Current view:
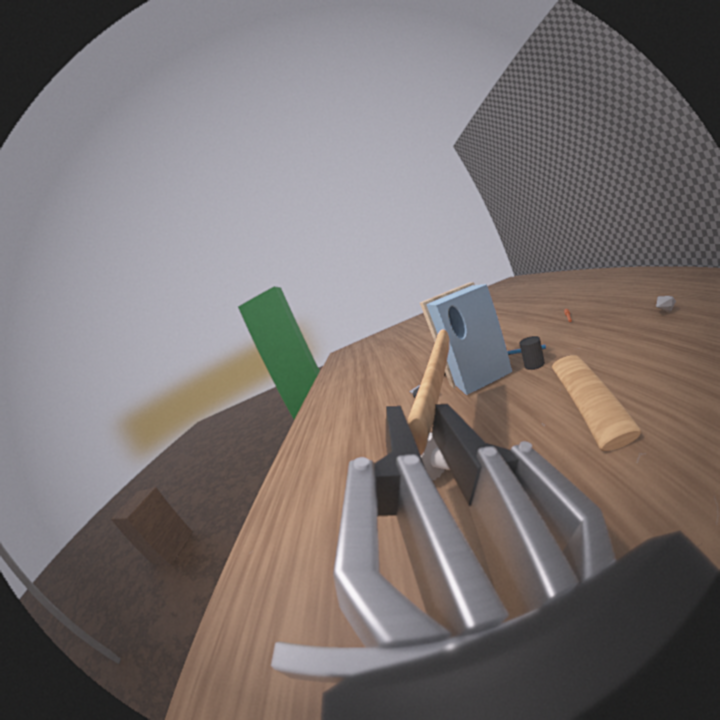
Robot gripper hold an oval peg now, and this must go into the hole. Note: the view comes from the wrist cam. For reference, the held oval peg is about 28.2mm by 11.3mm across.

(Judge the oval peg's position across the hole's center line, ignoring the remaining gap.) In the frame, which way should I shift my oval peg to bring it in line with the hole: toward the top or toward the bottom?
top
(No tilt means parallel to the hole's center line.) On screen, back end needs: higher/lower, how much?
Higher, 21°
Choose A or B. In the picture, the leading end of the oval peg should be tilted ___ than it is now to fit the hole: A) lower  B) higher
A
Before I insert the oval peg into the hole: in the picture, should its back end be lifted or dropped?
Lifted
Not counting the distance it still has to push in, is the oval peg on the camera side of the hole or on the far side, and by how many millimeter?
On the camera side, 9 mm.
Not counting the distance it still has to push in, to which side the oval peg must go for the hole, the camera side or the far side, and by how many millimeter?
To the far side, 9 mm.
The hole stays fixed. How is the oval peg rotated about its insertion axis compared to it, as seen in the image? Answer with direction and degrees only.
clockwise 23 degrees
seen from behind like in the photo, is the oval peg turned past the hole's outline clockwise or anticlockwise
clockwise
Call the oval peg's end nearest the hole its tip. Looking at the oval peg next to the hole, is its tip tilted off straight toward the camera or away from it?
Its tip is tilted off away from the camera.
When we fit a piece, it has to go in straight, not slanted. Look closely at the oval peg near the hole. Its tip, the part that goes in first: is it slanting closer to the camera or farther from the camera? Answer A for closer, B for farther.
B
